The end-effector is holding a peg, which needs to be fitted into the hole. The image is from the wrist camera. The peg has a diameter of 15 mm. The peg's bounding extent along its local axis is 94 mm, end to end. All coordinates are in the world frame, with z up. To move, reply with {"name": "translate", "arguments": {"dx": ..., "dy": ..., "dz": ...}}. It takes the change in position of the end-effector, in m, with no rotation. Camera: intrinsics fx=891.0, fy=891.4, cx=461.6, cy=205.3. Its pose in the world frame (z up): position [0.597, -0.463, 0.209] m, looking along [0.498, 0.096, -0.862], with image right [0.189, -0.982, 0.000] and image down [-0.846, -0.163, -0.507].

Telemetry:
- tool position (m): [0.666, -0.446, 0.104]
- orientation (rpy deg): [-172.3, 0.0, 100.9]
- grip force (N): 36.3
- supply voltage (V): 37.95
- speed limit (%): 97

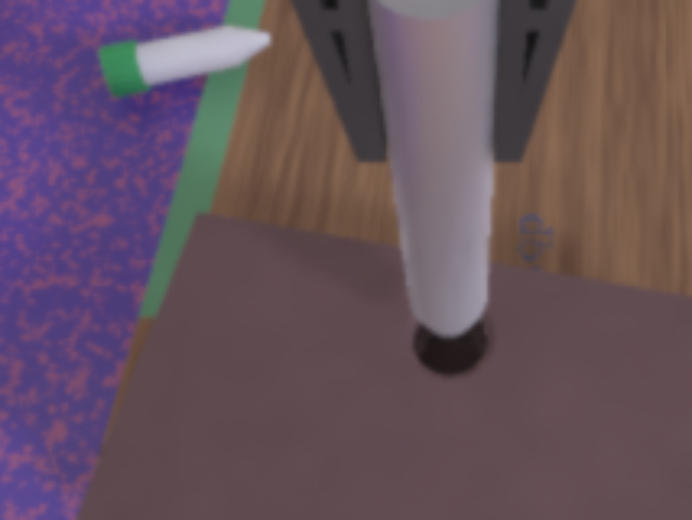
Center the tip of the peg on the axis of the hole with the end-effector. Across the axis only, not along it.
{"name": "translate", "arguments": {"dx": 0.000, "dy": 0.000, "dz": 0.000}}
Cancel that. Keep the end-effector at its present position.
{"name": "translate", "arguments": {"dx": 0.000, "dy": 0.000, "dz": 0.000}}
